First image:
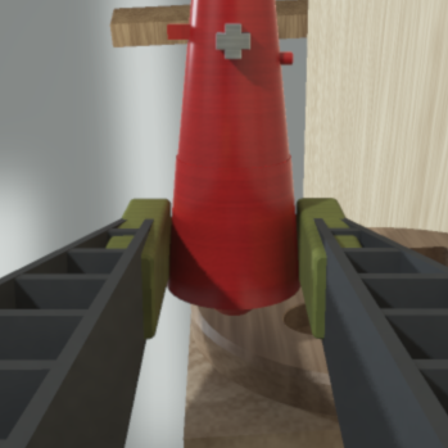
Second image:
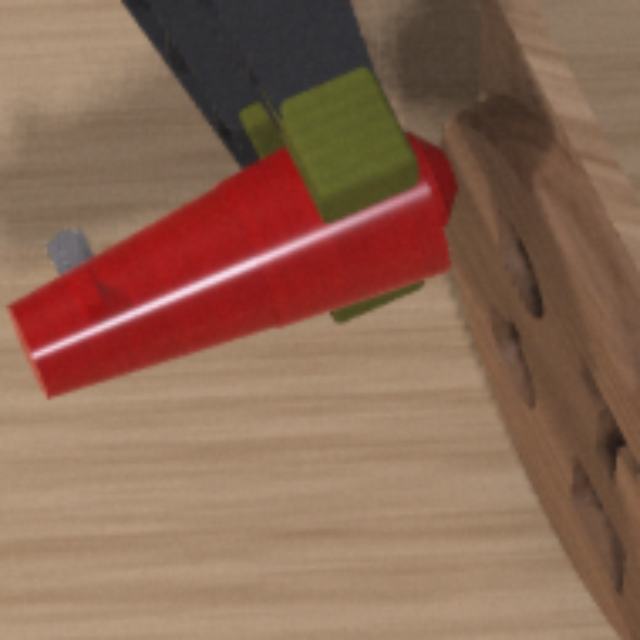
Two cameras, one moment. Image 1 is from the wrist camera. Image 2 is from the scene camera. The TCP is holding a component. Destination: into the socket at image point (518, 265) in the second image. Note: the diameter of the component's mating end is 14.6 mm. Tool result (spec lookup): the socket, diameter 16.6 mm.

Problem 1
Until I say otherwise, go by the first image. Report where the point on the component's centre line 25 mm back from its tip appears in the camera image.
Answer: [233, 187]
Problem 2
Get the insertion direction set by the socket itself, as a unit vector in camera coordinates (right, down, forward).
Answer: [0.05, 0.97, 0.23]
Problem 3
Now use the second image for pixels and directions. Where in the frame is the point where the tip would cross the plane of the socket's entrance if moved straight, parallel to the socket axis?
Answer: [494, 149]
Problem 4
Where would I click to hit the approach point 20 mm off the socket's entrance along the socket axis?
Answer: [392, 317]
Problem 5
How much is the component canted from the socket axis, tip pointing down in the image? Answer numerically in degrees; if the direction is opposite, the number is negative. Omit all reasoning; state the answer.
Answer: -1
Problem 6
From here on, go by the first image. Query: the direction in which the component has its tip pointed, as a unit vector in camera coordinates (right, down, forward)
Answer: [0.00, 0.97, 0.22]
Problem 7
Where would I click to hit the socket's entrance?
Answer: [322, 317]
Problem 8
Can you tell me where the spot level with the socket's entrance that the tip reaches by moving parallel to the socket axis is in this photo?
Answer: [235, 342]
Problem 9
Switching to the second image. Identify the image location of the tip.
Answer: [447, 168]
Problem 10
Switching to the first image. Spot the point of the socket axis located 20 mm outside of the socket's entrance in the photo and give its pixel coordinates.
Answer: [320, 228]
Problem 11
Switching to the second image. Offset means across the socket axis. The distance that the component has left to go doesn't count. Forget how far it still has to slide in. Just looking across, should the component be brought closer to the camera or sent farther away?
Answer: farther away
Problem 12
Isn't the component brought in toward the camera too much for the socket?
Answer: Yes
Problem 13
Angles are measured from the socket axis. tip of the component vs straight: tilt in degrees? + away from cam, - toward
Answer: -2°
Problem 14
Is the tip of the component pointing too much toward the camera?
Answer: Yes
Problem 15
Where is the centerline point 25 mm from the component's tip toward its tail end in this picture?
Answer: [286, 239]
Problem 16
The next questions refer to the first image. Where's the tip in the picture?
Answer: [233, 308]
